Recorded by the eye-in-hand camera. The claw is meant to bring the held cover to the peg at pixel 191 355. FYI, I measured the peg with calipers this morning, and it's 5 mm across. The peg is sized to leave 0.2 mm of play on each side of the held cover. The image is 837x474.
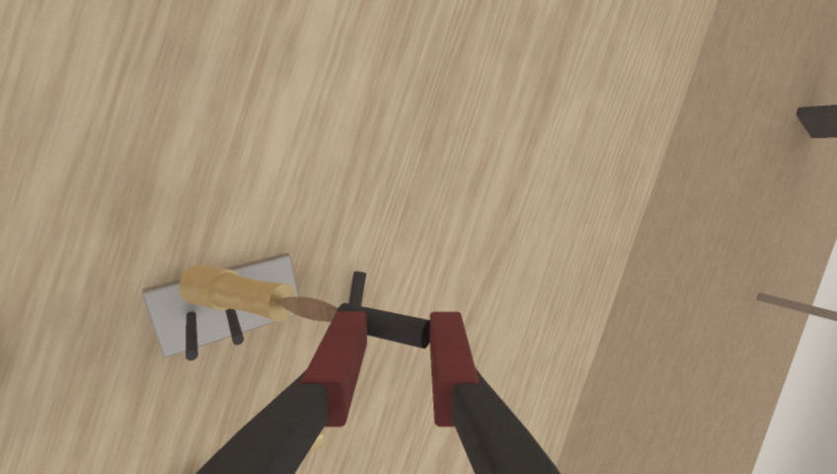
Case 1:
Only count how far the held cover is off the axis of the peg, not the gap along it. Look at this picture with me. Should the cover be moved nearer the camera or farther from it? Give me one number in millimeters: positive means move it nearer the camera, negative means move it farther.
-35.0 mm
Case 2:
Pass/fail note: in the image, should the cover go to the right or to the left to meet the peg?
To the left
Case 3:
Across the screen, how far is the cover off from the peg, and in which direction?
3.2 mm to the right
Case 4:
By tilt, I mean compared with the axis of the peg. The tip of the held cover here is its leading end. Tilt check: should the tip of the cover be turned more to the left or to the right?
right
